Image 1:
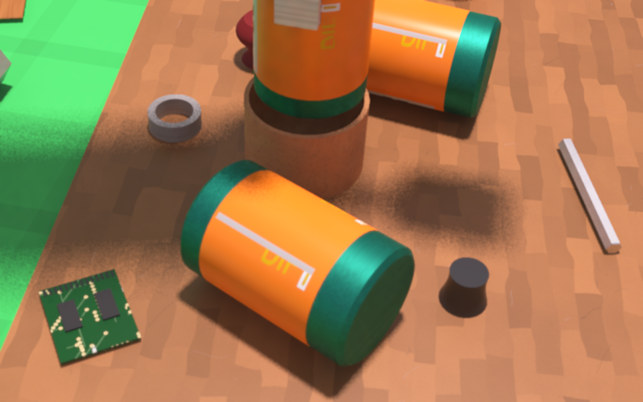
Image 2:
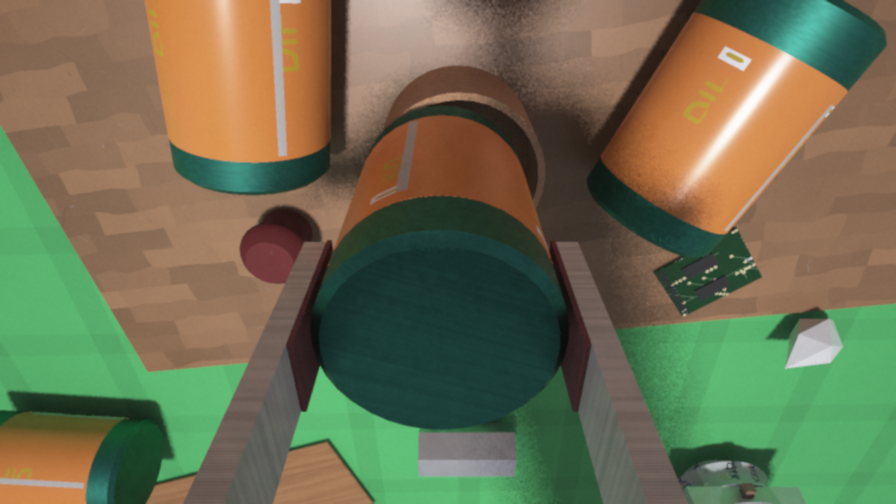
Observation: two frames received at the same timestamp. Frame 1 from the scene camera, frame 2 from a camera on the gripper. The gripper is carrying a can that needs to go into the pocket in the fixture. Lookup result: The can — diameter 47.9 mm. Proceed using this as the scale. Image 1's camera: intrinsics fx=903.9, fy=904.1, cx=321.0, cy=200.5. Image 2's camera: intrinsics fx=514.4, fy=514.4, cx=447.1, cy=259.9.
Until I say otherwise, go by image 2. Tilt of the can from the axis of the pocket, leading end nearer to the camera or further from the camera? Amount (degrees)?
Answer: 0°
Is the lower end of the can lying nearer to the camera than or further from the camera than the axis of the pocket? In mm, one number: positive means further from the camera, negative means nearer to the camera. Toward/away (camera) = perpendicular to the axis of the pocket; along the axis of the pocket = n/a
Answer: 0
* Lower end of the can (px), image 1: (310, 86)
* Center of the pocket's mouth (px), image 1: (306, 97)
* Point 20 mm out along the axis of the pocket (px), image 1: (308, 58)
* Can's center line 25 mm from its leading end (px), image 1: (312, 36)
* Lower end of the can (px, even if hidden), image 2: (442, 182)
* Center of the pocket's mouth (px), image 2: (458, 180)
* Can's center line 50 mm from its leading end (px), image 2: (441, 273)
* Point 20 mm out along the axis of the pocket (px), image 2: (460, 209)
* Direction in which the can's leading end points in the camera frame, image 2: [0.00, -0.54, 0.84]
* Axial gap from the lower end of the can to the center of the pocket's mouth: 2 mm
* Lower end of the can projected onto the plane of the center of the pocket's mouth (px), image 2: (443, 179)
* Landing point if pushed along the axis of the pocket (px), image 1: (309, 90)
